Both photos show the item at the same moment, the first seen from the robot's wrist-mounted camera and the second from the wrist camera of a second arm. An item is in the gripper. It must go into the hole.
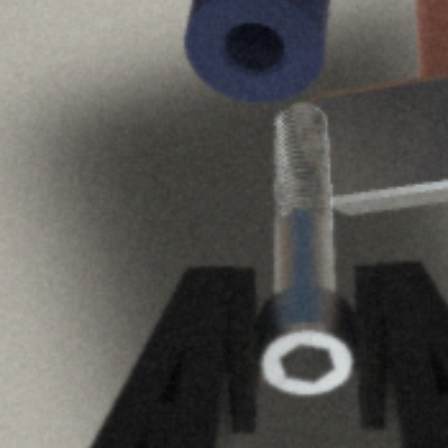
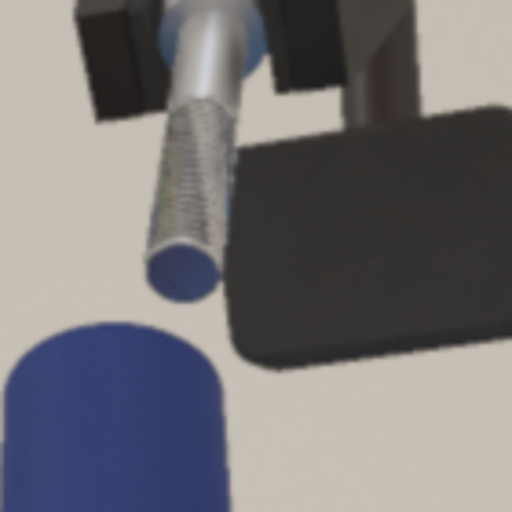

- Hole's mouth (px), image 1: (254, 49)
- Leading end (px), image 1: (301, 122)
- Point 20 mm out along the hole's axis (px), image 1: (235, 170)
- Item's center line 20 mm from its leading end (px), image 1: (304, 237)
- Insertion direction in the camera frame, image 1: [0.05, -0.76, 0.65]
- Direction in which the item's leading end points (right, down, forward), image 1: [-0.04, -0.68, 0.74]
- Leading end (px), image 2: (182, 273)
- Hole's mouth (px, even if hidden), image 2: (113, 402)
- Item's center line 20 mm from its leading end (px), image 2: (202, 121)
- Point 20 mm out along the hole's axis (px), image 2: (109, 217)
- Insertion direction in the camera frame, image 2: [0.01, 0.79, -0.61]
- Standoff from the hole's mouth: 9 mm
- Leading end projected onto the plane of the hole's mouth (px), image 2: (187, 361)
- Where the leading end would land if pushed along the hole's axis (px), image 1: (307, 70)

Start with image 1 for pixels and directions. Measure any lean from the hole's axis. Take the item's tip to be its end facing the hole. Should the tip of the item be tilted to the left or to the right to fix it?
The tip should be tilted to the right.

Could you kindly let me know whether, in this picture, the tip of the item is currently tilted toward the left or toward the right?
The tip is tilted toward the left.

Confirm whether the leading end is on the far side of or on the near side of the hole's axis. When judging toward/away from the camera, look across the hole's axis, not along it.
Far side

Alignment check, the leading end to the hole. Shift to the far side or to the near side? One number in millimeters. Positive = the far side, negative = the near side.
-2

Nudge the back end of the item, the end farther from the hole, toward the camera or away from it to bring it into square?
Away from it

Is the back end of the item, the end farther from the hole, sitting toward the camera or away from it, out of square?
Toward the camera
